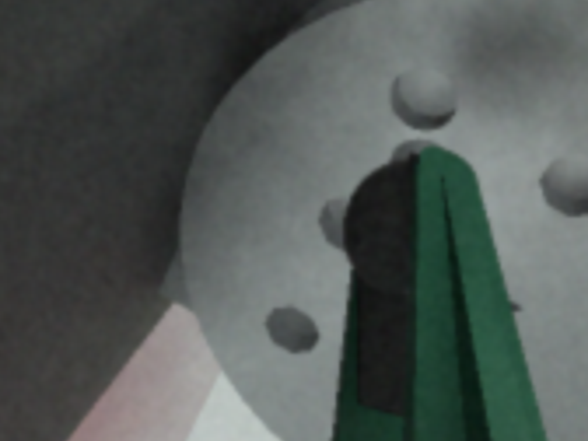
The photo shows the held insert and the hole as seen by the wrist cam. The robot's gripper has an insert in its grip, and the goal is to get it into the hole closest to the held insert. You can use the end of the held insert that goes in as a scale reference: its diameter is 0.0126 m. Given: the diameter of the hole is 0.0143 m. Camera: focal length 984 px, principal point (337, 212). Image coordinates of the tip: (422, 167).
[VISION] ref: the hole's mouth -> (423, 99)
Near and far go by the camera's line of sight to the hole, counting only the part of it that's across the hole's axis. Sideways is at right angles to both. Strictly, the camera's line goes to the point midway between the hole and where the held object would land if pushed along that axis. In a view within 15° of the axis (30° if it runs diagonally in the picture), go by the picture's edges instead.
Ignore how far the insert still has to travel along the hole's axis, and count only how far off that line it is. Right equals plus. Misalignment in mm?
6.4 mm

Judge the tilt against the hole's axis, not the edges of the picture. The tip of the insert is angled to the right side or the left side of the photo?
It is angled to the left side.

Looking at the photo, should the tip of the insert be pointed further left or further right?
It should be pointed further right.

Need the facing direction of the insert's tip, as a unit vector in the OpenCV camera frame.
[0.24, -0.52, 0.82]

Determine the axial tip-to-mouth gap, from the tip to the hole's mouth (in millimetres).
27.3 mm

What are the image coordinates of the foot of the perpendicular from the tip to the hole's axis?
(388, 158)

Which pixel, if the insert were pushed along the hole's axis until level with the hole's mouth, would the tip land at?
(453, 107)
